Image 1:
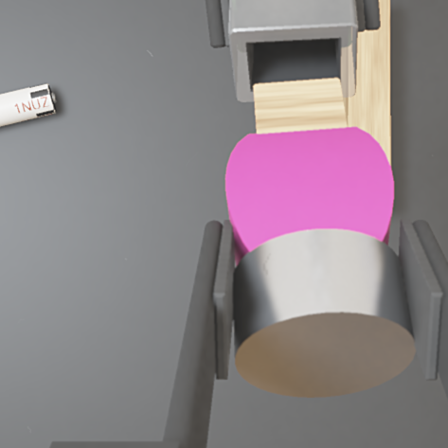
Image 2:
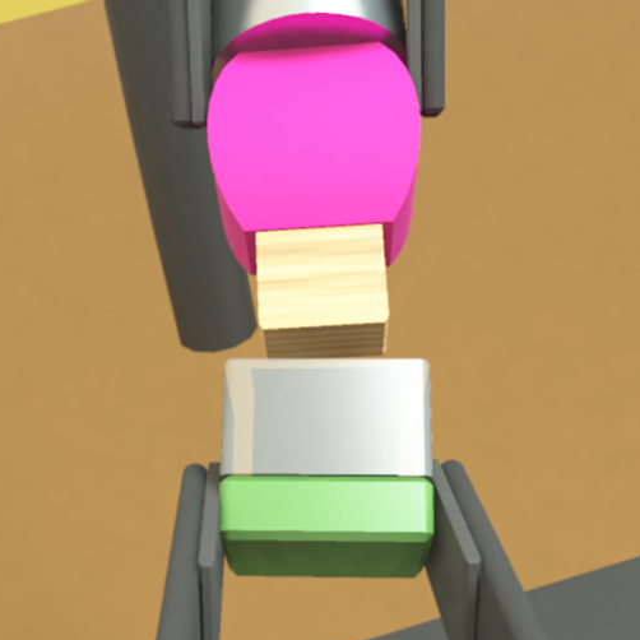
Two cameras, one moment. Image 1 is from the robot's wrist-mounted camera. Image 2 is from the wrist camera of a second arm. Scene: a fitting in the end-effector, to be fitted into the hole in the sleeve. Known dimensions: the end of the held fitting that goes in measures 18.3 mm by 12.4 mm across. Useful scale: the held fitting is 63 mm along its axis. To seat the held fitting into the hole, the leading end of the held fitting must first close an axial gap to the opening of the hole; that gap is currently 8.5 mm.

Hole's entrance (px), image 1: (294, 65)
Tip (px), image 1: (296, 101)
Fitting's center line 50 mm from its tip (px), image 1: (317, 293)
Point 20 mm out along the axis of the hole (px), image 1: (296, 131)
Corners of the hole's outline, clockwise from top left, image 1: (248, 44), (338, 39), (338, 86), (252, 90)
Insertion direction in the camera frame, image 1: [0.01, -0.80, 0.61]
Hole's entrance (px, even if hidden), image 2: (325, 389)
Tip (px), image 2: (324, 342)
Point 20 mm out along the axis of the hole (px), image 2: (326, 263)
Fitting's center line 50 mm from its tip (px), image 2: (309, 58)
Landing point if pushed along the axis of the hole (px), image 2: (324, 396)
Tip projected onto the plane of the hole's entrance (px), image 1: (296, 74)

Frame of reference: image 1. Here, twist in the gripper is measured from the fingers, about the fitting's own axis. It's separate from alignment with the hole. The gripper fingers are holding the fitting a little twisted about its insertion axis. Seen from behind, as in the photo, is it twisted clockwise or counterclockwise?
Counterclockwise

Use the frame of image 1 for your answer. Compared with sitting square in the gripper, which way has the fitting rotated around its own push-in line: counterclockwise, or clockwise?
It has rotated counterclockwise, by 2.3 degrees.

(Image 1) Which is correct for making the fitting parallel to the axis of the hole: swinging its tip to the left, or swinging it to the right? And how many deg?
Right, 3.2°

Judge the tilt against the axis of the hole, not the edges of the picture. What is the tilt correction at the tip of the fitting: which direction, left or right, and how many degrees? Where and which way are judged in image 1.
Right, 3.2°

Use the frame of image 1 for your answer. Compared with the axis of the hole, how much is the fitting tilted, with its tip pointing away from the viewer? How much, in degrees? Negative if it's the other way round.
+0.4

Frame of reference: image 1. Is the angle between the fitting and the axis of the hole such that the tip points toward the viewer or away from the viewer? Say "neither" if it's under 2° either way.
neither

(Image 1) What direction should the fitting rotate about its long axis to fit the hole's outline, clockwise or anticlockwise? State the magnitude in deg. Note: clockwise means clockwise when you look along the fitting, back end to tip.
Anticlockwise, 0.9°

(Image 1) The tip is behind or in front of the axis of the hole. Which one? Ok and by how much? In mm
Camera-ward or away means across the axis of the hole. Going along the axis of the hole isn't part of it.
Behind, 2.6 mm

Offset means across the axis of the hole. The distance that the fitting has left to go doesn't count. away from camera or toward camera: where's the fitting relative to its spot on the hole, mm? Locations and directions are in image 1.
away from camera, 2.6 mm

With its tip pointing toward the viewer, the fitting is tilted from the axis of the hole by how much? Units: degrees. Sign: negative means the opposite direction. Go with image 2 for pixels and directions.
-0.3
